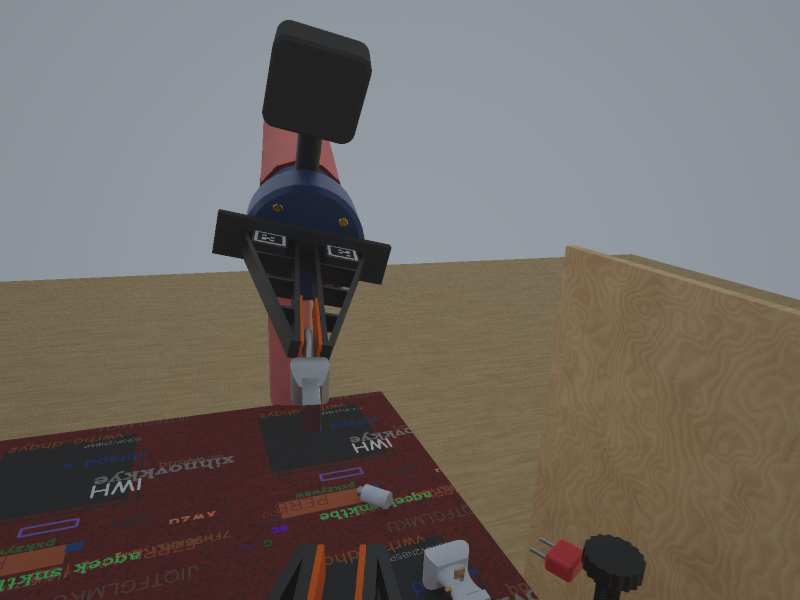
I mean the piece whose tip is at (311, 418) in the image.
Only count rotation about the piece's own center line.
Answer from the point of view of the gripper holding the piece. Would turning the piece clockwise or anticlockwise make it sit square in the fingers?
Anticlockwise
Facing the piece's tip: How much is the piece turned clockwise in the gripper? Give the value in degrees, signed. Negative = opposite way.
-12
